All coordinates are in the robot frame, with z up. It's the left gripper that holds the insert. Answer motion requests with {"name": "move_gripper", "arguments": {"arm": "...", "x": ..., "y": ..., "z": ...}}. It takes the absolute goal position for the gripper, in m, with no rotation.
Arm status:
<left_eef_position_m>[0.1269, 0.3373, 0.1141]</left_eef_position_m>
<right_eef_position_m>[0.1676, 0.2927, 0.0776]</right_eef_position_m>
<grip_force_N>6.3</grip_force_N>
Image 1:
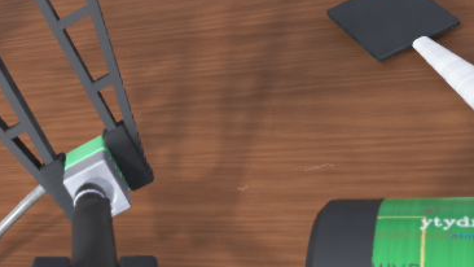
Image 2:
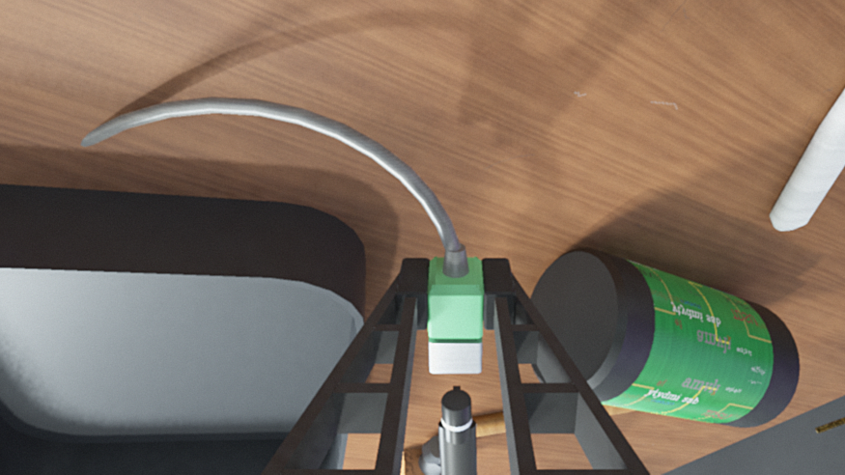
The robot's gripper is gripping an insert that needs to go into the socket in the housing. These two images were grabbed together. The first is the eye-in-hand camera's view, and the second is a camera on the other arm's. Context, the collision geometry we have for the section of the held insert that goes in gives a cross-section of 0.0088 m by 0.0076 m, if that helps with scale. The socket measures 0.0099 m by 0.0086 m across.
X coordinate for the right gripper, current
0.1676 m
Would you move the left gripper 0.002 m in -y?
{"name": "move_gripper", "arguments": {"arm": "left", "x": 0.1269, "y": 0.3353, "z": 0.1141}}
